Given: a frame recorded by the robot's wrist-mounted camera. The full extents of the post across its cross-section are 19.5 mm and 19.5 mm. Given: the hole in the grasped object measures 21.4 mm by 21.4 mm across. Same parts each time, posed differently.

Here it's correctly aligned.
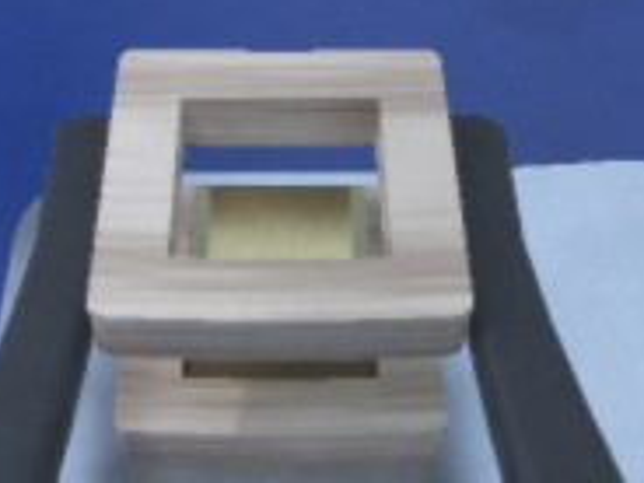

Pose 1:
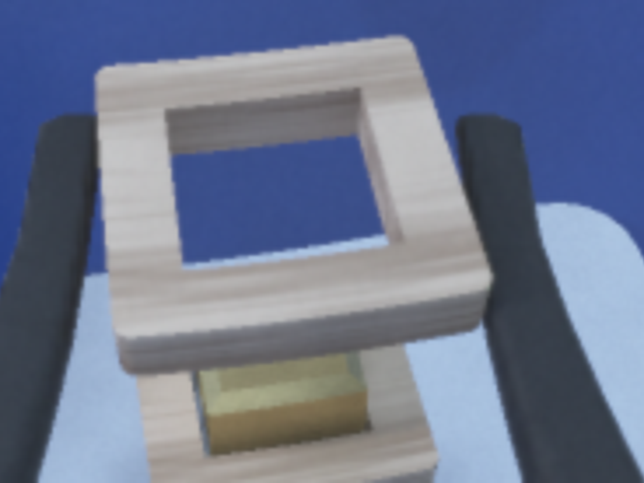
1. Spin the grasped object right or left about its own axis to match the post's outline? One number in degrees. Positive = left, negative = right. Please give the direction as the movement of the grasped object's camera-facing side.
-2

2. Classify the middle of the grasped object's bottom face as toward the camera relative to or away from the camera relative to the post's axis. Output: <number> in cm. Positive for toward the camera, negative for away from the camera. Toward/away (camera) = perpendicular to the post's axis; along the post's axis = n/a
0.3

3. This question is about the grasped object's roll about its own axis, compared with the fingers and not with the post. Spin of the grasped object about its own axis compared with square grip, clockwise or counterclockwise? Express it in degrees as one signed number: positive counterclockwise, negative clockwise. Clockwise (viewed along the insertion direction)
9
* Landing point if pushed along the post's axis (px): [278, 350]

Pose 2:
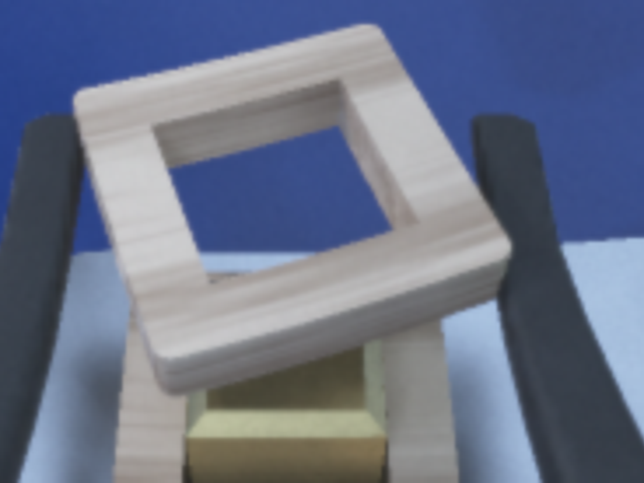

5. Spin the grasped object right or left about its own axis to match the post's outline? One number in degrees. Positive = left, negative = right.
19

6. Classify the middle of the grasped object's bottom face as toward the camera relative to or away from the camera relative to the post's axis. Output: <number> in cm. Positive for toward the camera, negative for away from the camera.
-1.3

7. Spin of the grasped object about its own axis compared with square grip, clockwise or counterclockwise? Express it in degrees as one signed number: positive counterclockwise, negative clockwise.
19
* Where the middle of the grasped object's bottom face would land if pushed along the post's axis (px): [280, 244]

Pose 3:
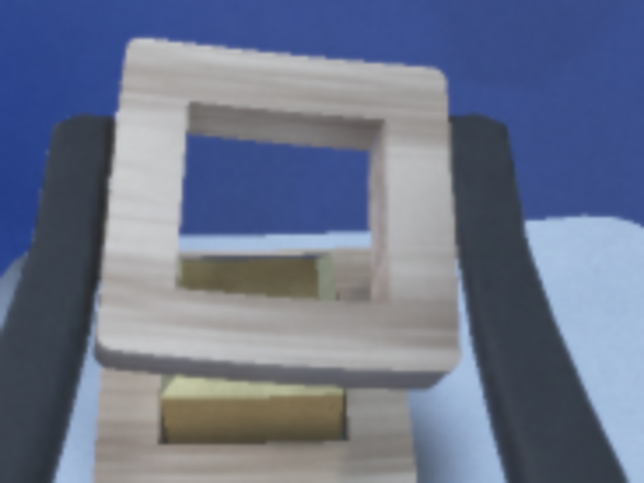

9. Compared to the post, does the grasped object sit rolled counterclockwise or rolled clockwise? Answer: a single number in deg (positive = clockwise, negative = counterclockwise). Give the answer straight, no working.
2

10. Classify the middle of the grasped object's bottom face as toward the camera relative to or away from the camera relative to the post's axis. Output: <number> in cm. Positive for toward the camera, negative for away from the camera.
-0.5

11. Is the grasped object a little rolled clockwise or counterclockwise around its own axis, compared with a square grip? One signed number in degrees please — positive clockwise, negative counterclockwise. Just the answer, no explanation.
1
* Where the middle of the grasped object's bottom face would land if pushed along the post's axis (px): [273, 279]

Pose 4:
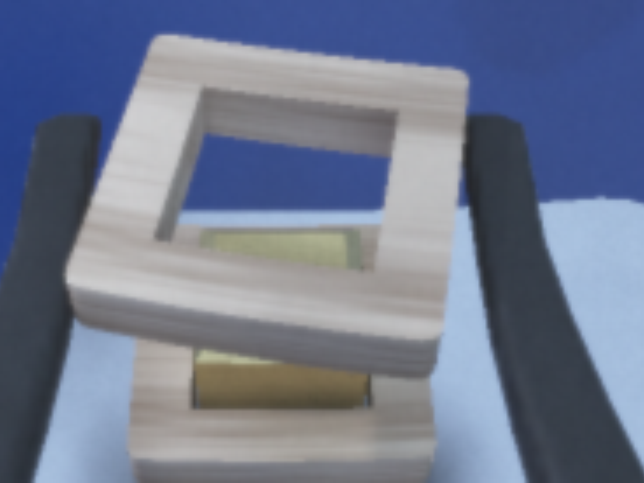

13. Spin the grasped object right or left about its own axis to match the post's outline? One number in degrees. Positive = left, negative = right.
-11

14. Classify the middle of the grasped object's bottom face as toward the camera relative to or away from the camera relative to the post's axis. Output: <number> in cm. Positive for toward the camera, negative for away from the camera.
0.2

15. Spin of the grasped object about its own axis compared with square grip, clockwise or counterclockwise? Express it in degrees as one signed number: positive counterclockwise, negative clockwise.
-10
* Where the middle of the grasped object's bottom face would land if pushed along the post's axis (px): [281, 300]

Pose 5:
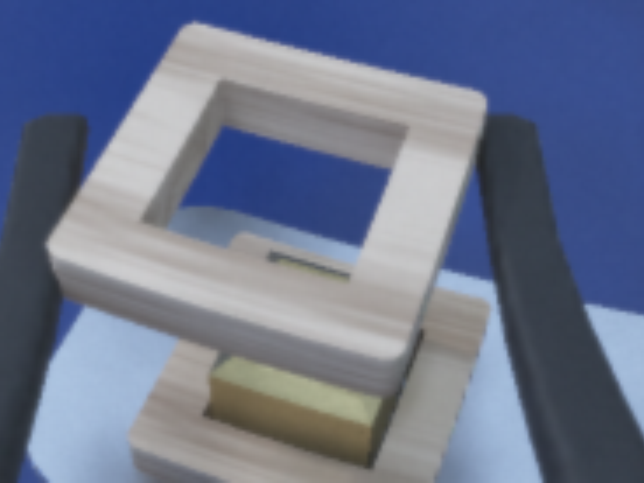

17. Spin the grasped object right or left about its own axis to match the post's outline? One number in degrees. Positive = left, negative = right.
1

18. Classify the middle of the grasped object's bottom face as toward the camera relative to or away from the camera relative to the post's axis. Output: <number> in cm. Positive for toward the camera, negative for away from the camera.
-0.2

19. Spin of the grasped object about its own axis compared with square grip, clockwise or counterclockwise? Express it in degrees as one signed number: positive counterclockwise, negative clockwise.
-20
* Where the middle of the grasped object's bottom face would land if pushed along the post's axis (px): [280, 311]

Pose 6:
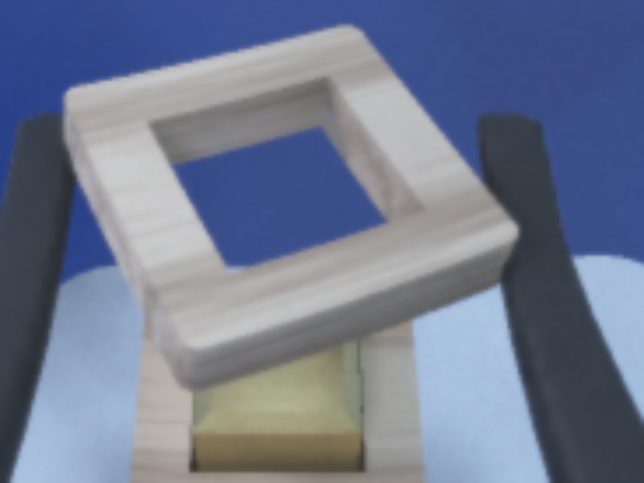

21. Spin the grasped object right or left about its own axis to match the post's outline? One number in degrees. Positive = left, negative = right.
25

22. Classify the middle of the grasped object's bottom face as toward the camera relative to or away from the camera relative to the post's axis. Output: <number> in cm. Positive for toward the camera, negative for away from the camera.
-0.3

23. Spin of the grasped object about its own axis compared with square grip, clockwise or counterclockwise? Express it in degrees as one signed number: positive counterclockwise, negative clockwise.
26
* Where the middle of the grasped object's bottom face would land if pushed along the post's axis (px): [276, 336]

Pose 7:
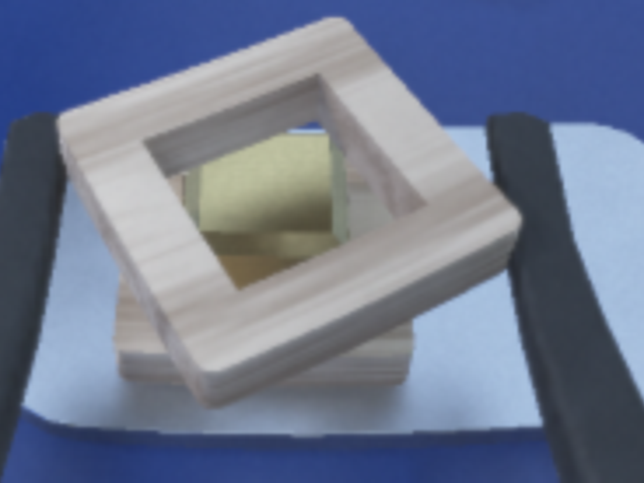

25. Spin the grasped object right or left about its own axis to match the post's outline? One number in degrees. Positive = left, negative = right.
29

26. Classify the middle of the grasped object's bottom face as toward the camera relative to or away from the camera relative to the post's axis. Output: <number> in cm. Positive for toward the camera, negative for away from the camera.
1.4

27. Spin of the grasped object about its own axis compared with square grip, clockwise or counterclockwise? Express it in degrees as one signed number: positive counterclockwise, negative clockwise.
29
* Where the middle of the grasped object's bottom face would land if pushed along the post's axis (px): [277, 277]
